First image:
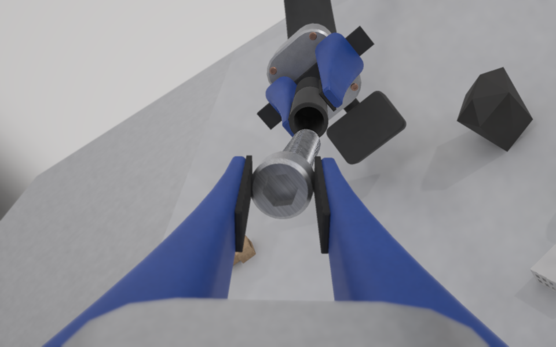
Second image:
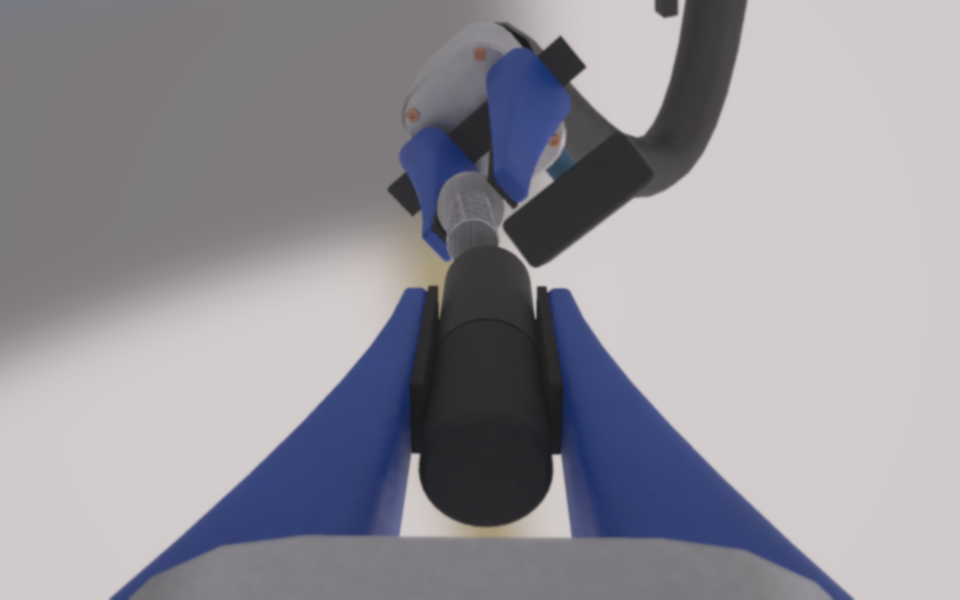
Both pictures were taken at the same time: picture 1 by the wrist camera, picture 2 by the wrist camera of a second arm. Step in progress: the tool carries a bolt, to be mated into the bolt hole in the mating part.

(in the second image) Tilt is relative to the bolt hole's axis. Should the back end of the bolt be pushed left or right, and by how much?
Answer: Right, 2°
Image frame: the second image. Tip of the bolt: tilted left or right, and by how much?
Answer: Right by 2°
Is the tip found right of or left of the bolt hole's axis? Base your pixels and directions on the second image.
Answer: left
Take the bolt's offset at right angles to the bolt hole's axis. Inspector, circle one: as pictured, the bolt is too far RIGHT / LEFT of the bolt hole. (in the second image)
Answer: Left
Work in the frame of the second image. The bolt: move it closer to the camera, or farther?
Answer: Farther
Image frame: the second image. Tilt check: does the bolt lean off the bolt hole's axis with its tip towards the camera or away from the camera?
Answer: towards
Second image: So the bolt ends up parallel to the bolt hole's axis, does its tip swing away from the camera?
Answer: yes
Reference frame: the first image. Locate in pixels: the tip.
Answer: [306, 143]
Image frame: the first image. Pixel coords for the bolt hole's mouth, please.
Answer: [308, 121]
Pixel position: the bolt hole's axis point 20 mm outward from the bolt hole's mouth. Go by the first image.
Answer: [307, 134]
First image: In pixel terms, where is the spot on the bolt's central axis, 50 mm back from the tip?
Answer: [287, 177]
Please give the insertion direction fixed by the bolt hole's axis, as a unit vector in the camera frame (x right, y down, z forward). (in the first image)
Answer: [0.07, -0.34, 0.94]
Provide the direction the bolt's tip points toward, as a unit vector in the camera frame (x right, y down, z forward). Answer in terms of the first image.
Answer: [0.17, -0.27, 0.95]
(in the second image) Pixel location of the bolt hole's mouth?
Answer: [487, 286]
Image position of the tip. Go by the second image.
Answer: [473, 244]
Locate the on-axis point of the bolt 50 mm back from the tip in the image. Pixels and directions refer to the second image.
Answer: [470, 210]
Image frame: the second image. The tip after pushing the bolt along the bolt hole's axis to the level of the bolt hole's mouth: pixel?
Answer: [471, 272]
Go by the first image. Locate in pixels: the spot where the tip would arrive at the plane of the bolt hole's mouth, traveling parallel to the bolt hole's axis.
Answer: [307, 131]
